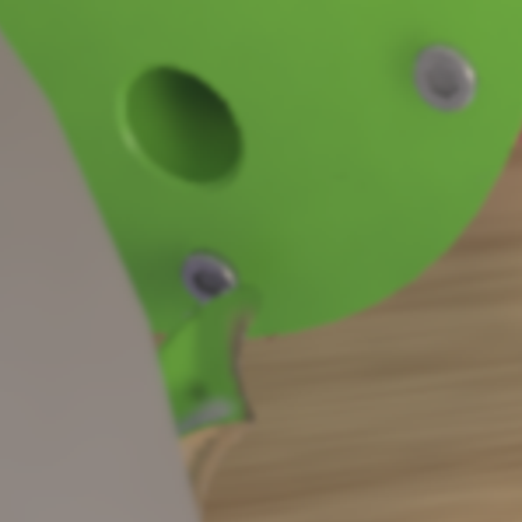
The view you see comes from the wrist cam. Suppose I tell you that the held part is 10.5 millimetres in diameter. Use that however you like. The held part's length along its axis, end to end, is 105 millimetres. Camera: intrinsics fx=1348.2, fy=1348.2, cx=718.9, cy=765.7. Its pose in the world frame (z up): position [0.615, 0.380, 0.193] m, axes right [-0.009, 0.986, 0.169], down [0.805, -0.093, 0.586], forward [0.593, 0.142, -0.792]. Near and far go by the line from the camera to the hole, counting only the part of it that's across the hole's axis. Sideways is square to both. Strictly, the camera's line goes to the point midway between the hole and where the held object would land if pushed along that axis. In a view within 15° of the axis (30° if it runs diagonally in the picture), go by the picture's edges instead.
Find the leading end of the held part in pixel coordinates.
(224, 318)

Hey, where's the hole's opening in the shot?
(180, 130)

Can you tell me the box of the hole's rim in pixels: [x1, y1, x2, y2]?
[122, 70, 238, 186]

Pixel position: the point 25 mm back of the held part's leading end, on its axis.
(188, 448)

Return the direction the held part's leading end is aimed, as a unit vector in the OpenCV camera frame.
[-0.12, -0.71, 0.70]

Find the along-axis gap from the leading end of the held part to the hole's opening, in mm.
5.3 mm

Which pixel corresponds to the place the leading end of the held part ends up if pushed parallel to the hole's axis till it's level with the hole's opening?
(241, 292)

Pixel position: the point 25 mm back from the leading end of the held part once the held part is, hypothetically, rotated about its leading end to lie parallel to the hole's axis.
(130, 459)

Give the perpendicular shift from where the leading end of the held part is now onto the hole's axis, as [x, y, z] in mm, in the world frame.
[-16.7, -2.1, 3.0]

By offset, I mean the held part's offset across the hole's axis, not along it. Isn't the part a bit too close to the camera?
No

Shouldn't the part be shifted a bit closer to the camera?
Yes

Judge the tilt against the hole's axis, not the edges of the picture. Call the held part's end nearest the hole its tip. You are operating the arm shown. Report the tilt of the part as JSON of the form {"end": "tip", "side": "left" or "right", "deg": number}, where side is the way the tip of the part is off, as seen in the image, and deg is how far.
{"end": "tip", "side": "left", "deg": 7}

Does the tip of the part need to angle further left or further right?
Further right

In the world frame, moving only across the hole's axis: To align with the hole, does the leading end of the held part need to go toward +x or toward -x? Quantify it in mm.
-x, 16.7 mm

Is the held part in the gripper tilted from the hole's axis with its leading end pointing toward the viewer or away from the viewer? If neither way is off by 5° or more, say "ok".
Away

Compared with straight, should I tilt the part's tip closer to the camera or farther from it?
Closer to the camera.
